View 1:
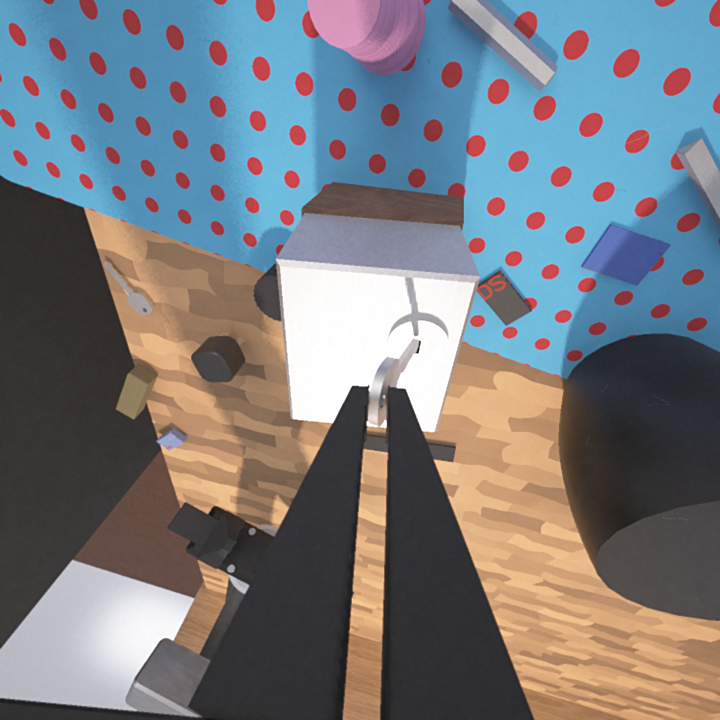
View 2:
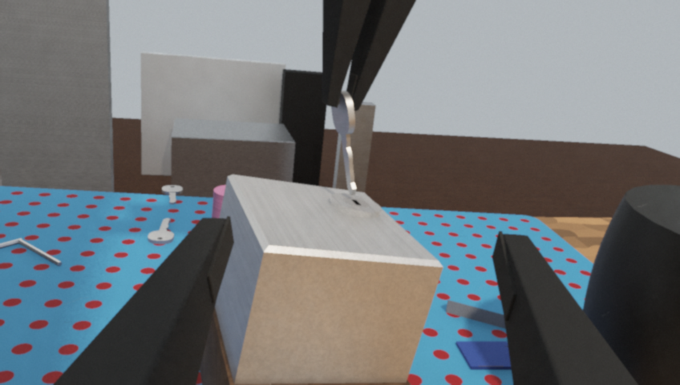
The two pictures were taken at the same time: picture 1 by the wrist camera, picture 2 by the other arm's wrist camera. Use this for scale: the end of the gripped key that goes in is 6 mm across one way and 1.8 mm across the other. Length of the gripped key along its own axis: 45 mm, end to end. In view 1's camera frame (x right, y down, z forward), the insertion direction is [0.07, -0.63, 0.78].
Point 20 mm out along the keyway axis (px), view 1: (420, 382)
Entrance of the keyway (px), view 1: (417, 347)
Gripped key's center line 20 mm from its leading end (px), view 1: (400, 366)

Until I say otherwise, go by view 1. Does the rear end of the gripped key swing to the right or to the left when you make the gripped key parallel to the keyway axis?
Right

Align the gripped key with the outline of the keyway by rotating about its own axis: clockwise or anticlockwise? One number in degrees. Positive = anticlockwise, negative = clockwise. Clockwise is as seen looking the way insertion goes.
-3

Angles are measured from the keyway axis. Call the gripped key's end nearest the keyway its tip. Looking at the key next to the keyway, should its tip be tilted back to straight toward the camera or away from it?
Its tip should be tilted back toward the camera.

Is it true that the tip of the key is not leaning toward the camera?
Yes
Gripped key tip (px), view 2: (352, 194)

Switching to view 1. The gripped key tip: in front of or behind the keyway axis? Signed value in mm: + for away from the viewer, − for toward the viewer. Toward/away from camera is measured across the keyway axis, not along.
-4

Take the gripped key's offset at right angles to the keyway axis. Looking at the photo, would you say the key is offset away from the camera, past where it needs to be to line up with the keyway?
No
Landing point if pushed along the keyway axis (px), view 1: (416, 339)
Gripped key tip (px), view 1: (416, 342)
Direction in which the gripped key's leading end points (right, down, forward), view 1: [0.37, -0.42, 0.83]
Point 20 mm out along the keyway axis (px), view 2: (367, 159)
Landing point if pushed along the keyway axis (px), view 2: (351, 199)
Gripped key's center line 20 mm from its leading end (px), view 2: (347, 150)
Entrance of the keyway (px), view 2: (356, 202)
